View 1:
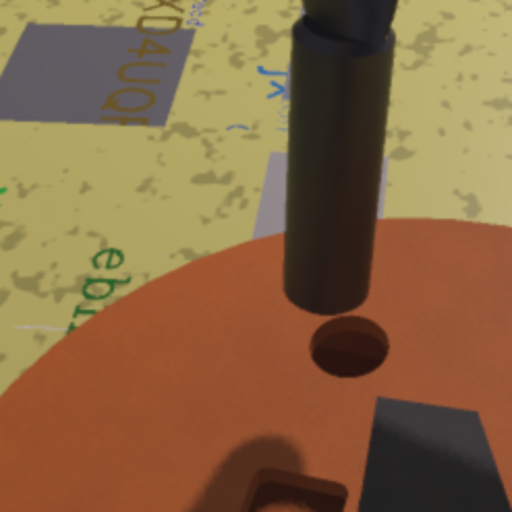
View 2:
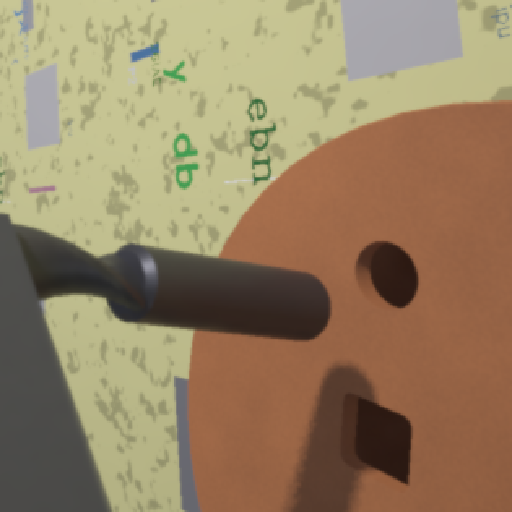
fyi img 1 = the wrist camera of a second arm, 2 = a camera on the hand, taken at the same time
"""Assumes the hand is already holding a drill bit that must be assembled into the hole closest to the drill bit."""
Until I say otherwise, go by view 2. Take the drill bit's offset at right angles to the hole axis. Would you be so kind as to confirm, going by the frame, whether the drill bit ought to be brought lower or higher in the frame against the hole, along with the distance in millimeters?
Higher, 5 mm
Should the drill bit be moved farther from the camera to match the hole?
No
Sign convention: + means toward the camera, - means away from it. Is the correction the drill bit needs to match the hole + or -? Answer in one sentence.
The correction is +.
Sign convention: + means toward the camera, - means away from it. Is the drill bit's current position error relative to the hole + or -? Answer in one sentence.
The error is -.
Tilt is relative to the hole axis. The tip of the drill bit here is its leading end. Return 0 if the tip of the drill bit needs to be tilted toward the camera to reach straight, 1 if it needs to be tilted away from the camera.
0
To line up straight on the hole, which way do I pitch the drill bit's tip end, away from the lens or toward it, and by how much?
Toward the lens, 6°
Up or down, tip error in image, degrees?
Down 8°
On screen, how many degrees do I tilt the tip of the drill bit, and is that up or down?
8°, up
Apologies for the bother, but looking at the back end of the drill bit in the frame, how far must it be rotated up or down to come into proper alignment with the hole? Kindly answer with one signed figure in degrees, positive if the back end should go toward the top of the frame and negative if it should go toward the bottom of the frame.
-8°
